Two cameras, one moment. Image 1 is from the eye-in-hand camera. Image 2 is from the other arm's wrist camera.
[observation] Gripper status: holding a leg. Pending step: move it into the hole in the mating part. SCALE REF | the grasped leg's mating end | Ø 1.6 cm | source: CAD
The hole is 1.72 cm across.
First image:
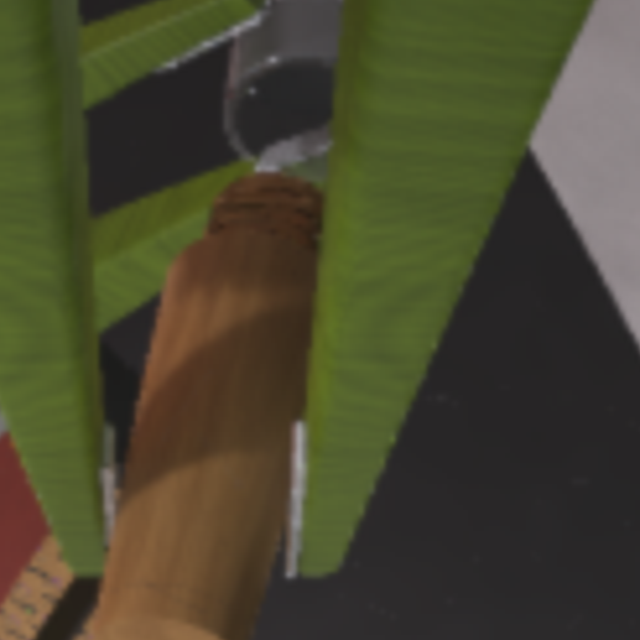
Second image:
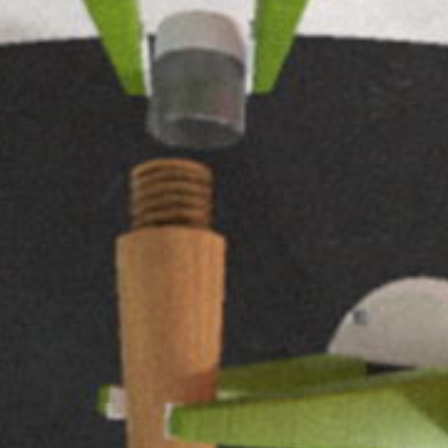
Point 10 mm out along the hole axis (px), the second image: [192, 179]

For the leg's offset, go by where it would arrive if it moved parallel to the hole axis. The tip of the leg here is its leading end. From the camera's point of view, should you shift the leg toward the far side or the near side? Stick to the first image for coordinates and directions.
The near side

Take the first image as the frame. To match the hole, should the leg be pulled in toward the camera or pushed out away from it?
Pulled in
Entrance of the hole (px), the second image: [195, 133]
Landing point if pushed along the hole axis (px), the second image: [174, 121]

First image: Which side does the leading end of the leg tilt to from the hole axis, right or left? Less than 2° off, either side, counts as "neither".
Right

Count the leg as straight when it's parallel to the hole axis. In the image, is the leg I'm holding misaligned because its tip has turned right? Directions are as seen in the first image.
Yes
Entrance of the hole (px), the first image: [307, 121]
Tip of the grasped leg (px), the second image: [171, 173]
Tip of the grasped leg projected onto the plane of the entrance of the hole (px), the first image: [282, 165]
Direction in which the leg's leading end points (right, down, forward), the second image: [-0.02, -0.99, 0.15]

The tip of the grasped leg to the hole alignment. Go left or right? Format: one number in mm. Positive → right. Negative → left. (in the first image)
2.5

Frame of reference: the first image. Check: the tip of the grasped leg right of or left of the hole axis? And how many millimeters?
2.5 mm left
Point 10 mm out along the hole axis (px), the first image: [303, 169]
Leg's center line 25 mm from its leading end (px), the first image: [238, 366]
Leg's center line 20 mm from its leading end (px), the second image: [170, 274]

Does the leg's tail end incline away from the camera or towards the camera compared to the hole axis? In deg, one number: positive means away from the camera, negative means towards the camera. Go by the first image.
0.8
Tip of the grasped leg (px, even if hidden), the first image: [277, 219]
